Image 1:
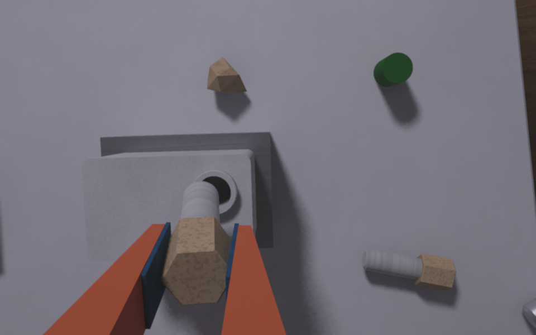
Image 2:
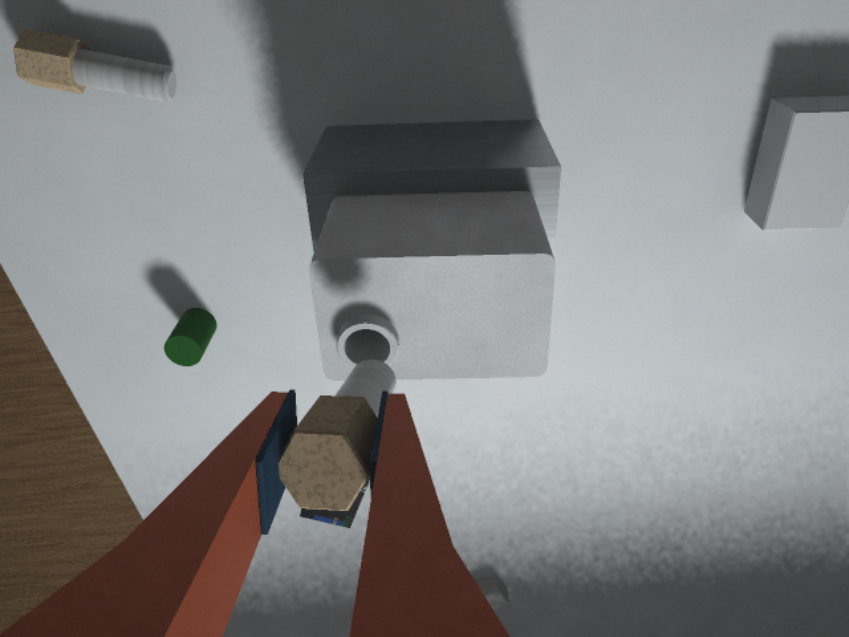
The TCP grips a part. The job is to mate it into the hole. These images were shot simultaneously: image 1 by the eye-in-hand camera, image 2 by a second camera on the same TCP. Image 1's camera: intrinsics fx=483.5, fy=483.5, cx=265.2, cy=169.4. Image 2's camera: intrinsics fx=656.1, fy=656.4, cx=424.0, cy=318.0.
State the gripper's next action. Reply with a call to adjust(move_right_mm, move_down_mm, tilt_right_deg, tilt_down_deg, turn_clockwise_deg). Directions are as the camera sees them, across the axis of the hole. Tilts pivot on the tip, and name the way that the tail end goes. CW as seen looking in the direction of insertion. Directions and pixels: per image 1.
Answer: adjust(3.0, 0.8, -7, -17, 0)
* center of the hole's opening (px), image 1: [213, 192]
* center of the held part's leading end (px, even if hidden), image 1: [201, 195]
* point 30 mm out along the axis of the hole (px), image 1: [203, 205]
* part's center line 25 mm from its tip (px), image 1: [199, 230]
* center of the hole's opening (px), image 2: [367, 348]
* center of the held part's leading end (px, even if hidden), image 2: [374, 379]
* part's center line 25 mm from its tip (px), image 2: [352, 417]
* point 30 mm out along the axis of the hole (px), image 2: [356, 419]
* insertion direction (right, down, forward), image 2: [0.01, -0.54, 0.84]
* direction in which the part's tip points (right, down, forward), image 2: [0.13, -0.26, 0.96]
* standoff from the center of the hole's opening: 13.3 mm
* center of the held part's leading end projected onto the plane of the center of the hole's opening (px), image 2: [377, 350]
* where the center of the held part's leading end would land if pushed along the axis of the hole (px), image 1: [206, 190]

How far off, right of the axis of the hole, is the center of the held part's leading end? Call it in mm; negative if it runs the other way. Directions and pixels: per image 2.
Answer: 3.1

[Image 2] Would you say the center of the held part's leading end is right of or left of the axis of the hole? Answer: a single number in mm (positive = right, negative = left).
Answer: 3.1
